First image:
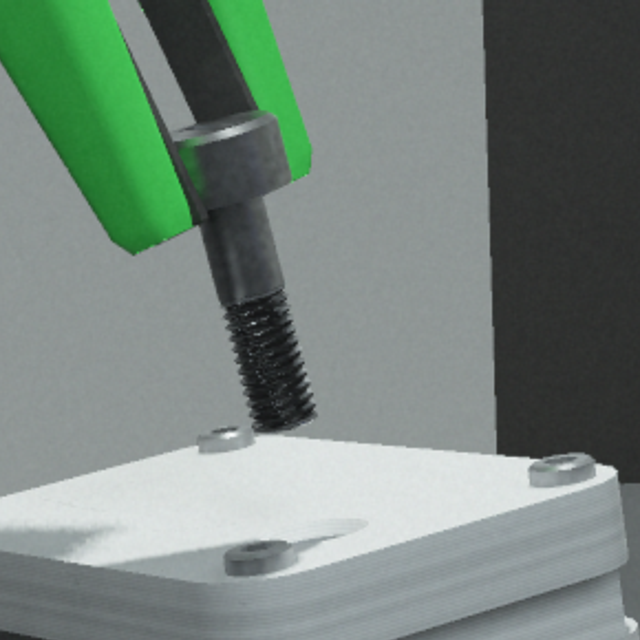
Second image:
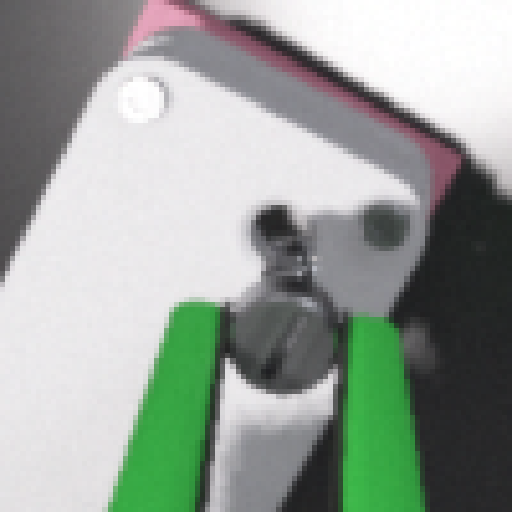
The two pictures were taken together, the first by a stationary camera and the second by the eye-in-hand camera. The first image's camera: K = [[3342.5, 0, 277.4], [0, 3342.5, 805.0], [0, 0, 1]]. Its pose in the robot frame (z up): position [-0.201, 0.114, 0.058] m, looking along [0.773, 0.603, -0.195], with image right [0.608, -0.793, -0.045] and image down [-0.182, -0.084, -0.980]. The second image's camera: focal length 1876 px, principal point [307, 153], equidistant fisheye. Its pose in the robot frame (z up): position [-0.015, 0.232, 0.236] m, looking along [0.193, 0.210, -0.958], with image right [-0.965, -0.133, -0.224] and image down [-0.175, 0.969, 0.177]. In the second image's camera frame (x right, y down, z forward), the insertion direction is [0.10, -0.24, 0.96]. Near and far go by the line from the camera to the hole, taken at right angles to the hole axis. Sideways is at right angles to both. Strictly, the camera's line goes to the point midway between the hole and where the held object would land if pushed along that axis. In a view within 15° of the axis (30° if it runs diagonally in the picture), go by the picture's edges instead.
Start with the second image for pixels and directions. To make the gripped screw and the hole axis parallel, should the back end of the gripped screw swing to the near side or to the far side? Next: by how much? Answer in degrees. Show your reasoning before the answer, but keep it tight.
Tip at [290, 257]
20 mm back along its center line: [284, 324]
If it were straight, that would be at [268, 314]
The difference has a component of 4.3 px to the far side
At about 9.01 px/mm, that's 4.3 / 9.01 = 0.5 mm
Its back end leans asin(0.5 / 20) = 1° that way, so its tip points to the near side
Final answer: 1° to the near side
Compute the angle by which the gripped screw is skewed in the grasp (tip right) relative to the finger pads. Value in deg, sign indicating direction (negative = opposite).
0
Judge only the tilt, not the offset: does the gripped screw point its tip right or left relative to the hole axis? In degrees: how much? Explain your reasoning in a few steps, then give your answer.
Tip at [290, 257]
20 mm back along its center line: [284, 324]
If it were straight, that would be at [268, 314]
The difference has a component of 18.8 px right
At about 9.62 px/mm, that's 18.8 / 9.62 = 2.0 mm
Its back end leans asin(2.0 / 20) = 6° that way, so its tip points left
Final answer: 6° left
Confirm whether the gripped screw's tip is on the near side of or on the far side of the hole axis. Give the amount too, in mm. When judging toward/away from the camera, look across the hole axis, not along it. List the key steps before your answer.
The second image: tip at [290, 257], hole at [278, 237]
The first image: tip at [286, 424], hole at [312, 531]
Let g be the gap along the axis, d the offset away from the second image's camera, and s the offset to the right in the second image
s ≈ 2.2 mm
In the second image it looks 1.6 mm out along the axis: 0.31 g + 0.95 d - 0.02 s = 1.6
In the first image it looks 9.4 mm out along the axis: 0.98 g + 0.15 d - 0.12 s = 9.4
Solving: g = 10.1 mm, d = -1.6 mm
Final answer: 1.6 mm to the near side
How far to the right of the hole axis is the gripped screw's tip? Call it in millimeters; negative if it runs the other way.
2.2
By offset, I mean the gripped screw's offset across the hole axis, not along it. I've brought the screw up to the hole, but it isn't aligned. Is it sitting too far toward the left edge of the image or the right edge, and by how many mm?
The right edge, 2.2 mm
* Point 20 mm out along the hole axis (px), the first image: [276, 304]
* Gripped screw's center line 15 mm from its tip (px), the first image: [242, 254]
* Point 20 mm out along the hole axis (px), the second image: [256, 289]
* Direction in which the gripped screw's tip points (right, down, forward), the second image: [0.02, -0.30, 0.95]
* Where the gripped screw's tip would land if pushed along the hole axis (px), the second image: [299, 232]
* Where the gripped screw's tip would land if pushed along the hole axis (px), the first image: [304, 538]
